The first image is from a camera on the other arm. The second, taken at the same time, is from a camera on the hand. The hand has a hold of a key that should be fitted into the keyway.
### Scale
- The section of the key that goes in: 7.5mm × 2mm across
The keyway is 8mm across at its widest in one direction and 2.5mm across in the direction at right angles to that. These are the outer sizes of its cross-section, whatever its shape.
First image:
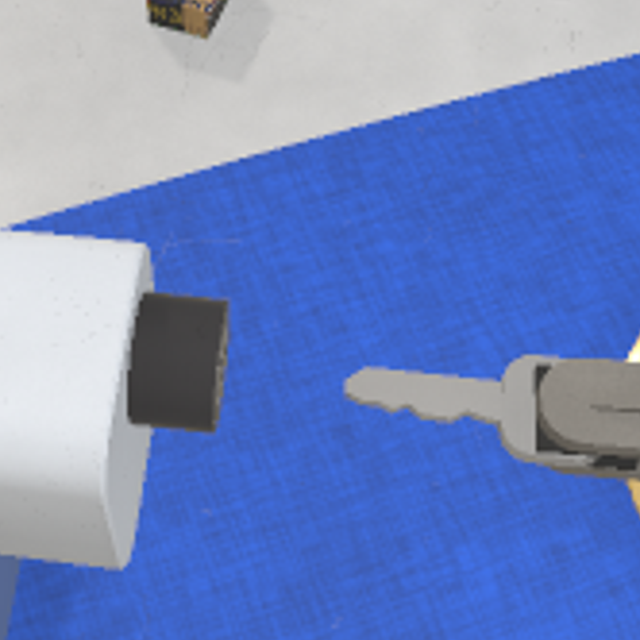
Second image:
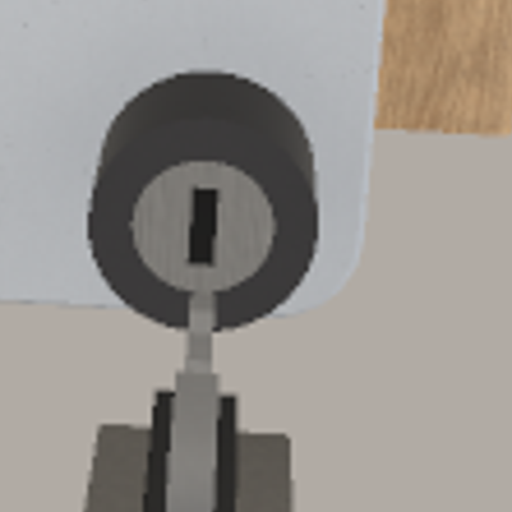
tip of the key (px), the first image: x=345, y=388
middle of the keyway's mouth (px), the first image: x=221, y=367
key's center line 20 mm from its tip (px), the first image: x=467, y=401
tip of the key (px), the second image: x=202, y=304
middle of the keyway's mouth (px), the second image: x=203, y=227
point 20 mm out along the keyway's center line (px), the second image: x=196, y=320
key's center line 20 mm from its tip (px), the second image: x=194, y=420
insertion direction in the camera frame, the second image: [0.00, -0.28, 0.96]
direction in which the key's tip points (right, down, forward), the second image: [0.00, -0.28, 0.96]
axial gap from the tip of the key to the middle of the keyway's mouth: 20 mm
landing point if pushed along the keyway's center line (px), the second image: x=208, y=211
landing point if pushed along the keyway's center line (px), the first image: x=220, y=374

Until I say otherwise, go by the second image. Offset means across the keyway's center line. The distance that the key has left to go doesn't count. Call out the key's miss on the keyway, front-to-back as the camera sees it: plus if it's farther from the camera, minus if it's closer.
-2 mm

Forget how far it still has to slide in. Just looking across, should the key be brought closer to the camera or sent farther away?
farther away
